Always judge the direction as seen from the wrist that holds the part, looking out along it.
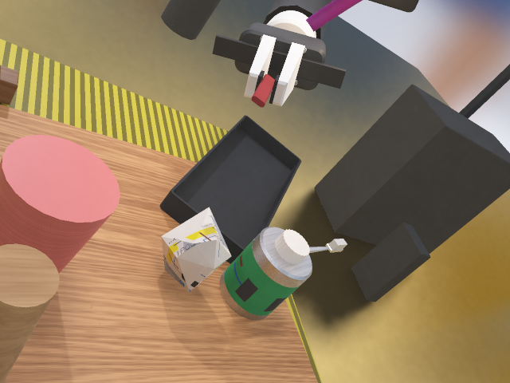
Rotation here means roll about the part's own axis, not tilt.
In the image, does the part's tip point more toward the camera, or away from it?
Toward

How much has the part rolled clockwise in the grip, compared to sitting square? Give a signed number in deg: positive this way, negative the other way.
-22.5
